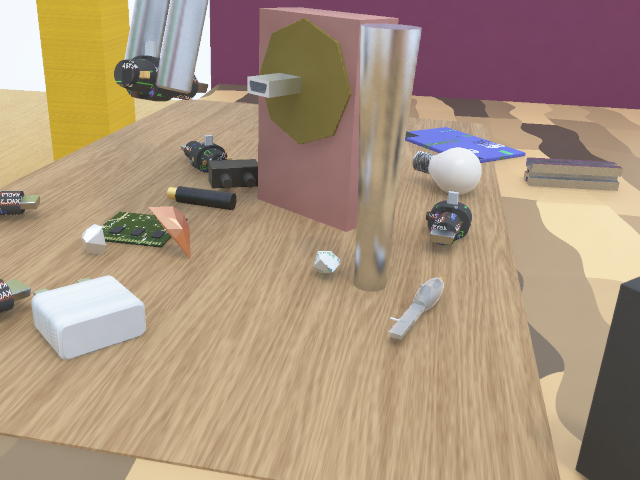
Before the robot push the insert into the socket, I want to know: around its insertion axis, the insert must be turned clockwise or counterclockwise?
Clockwise
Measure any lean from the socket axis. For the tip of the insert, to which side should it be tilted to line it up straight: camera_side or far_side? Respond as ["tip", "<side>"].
["tip", "camera_side"]
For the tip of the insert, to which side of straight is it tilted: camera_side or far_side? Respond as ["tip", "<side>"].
["tip", "far_side"]
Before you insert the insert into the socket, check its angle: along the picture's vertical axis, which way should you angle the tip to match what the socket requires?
Up
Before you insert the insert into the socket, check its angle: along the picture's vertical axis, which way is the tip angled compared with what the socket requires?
Down
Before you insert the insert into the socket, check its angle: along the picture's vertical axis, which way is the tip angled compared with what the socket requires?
Down
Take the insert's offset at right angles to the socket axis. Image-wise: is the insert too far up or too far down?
Too far up
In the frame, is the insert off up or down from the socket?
up
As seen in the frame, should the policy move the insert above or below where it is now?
Below
